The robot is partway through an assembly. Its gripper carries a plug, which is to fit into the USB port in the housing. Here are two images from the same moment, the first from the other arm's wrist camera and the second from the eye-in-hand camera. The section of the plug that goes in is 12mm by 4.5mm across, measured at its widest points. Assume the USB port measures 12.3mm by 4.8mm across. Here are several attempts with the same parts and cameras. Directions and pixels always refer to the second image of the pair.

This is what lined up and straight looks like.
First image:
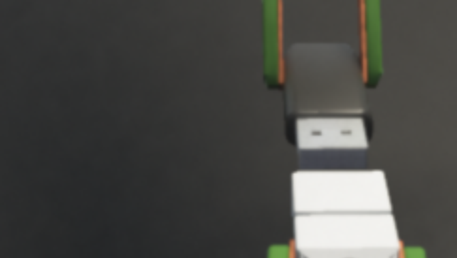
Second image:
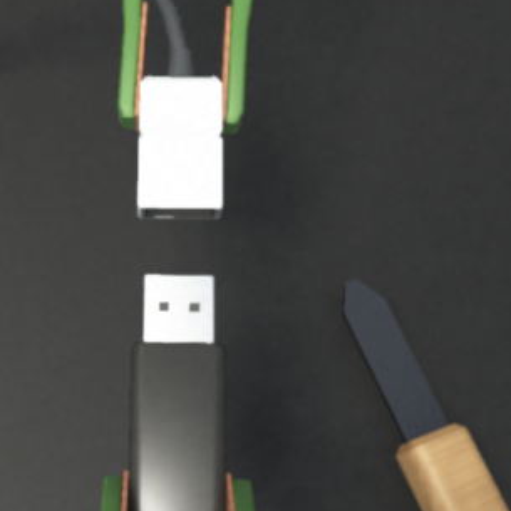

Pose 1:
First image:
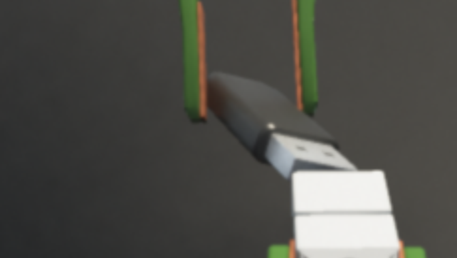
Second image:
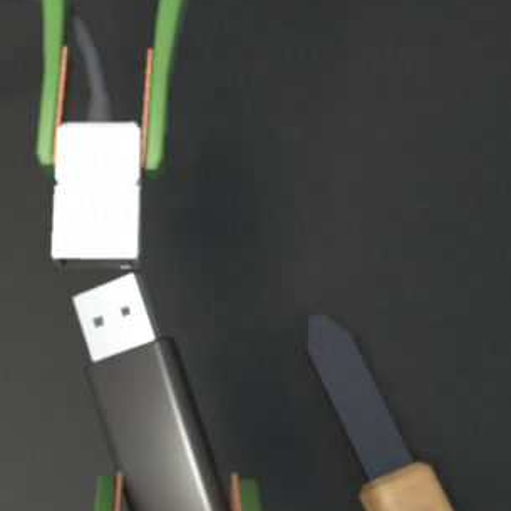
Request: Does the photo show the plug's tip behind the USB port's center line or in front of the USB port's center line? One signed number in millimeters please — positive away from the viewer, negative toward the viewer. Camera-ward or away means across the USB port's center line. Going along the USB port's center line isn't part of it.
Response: -0.8
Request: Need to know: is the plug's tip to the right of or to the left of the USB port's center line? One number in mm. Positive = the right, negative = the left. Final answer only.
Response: 2.0
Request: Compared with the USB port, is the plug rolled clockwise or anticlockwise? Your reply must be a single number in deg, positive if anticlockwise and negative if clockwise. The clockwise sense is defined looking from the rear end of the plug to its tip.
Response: 20
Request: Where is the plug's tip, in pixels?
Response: [107, 285]
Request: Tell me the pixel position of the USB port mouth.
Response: [96, 262]
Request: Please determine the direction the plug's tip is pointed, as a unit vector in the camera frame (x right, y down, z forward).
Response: [-0.30, -0.93, 0.20]

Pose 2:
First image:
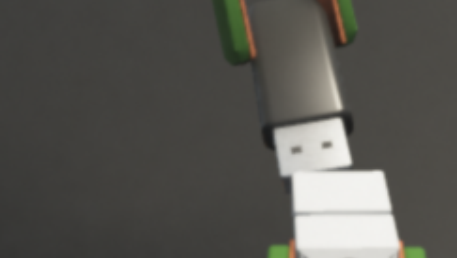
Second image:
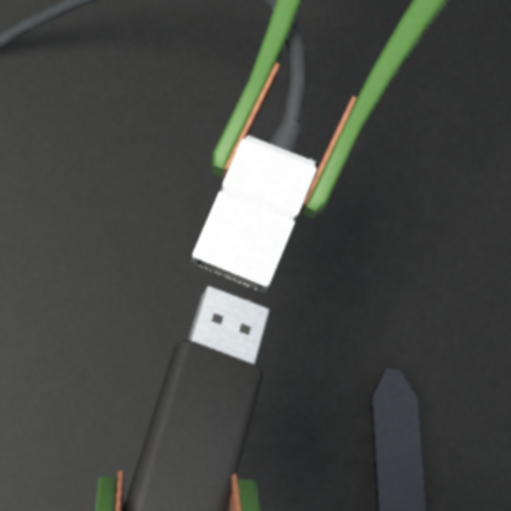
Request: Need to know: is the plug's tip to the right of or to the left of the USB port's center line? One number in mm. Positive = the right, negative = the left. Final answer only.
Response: 3.0
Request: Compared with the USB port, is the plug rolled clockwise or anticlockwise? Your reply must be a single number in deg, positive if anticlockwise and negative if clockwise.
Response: -8
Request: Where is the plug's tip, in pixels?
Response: [235, 301]
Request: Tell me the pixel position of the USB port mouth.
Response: [228, 274]
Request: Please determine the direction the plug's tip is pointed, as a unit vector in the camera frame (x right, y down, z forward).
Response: [0.30, -0.83, 0.46]
